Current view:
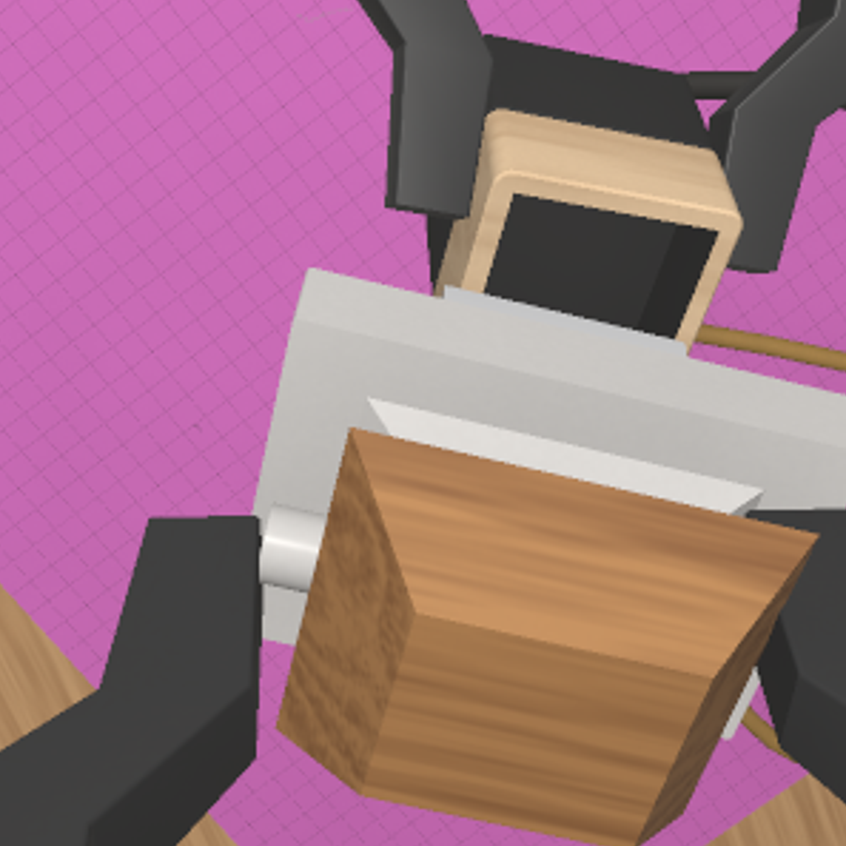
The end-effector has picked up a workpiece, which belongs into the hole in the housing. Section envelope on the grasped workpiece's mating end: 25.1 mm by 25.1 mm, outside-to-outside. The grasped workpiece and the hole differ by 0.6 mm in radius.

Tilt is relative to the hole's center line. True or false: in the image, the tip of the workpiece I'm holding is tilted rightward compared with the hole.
True
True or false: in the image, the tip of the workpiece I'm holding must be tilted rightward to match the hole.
False
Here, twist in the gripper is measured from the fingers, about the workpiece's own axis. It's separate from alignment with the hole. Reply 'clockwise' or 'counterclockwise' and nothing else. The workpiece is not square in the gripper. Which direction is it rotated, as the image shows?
clockwise
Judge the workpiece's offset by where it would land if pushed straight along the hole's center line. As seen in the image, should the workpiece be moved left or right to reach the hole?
Right
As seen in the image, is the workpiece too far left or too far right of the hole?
Too far left
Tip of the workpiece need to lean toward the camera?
Yes
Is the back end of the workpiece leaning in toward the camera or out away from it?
toward
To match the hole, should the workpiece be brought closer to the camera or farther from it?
Farther
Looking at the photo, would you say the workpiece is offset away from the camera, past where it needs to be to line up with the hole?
No
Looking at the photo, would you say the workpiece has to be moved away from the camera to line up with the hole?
Yes
